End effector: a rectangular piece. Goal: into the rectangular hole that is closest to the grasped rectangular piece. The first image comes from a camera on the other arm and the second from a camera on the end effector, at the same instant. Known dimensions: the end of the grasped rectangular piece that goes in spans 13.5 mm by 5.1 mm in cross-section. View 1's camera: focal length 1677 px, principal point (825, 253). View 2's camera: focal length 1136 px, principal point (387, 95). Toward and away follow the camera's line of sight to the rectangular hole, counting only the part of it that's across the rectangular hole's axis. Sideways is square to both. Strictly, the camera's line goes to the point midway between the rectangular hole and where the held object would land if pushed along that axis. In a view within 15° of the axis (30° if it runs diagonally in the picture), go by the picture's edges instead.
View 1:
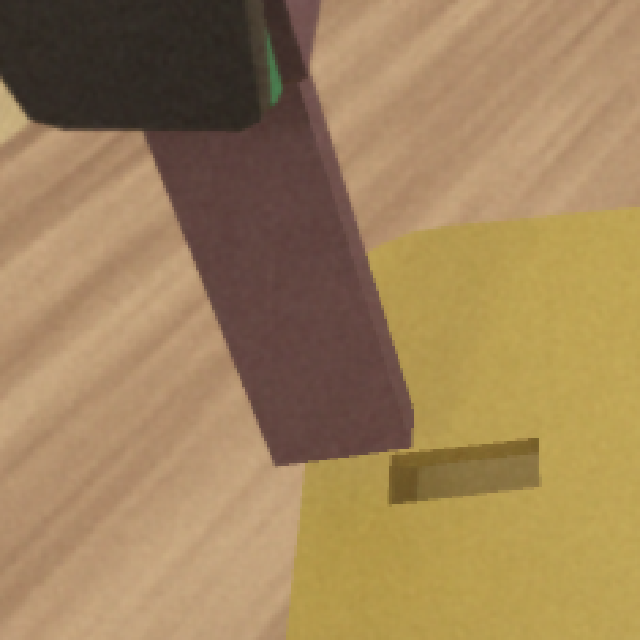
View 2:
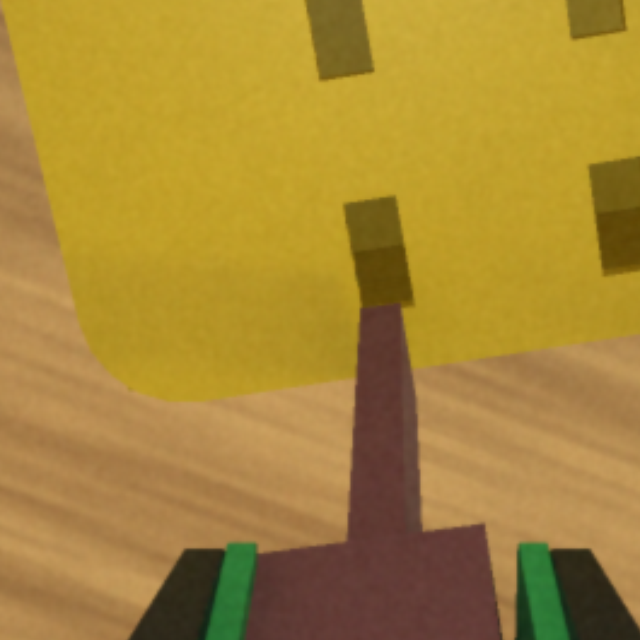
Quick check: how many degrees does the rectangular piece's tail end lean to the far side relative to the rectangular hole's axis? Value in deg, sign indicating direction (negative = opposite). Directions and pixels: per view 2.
3
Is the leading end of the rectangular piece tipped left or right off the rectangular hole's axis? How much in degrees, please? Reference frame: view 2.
0°
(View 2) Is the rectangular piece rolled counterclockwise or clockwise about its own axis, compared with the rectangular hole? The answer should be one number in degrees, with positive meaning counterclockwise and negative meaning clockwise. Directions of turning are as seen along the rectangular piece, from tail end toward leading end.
-1
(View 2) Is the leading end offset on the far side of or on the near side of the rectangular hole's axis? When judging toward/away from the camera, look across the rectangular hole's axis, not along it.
Far side
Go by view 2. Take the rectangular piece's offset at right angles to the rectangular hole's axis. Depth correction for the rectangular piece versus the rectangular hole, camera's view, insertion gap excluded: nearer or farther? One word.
nearer
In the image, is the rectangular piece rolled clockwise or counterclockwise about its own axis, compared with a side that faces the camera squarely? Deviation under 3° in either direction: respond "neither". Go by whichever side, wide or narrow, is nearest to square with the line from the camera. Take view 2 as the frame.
Counterclockwise
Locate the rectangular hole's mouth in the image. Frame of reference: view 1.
(464, 470)
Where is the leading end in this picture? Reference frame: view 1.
(347, 444)
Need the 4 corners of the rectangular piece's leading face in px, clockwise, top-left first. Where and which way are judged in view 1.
(290, 440), (407, 425), (405, 448), (287, 465)
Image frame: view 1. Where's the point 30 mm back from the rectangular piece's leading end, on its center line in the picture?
(267, 214)
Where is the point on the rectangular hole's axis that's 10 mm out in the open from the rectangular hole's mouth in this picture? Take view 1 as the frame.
(450, 403)
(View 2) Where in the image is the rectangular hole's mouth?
(379, 255)
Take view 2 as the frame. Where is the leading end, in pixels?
(388, 350)
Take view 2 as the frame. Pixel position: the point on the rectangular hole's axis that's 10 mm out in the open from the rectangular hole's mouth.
(378, 284)
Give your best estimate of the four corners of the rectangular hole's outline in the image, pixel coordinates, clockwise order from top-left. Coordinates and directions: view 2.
(342, 203), (395, 195), (415, 306), (362, 314)
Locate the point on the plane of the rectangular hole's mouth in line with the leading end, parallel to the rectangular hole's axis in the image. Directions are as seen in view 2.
(388, 333)
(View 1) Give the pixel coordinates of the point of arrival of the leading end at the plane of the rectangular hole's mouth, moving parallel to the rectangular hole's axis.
(357, 478)
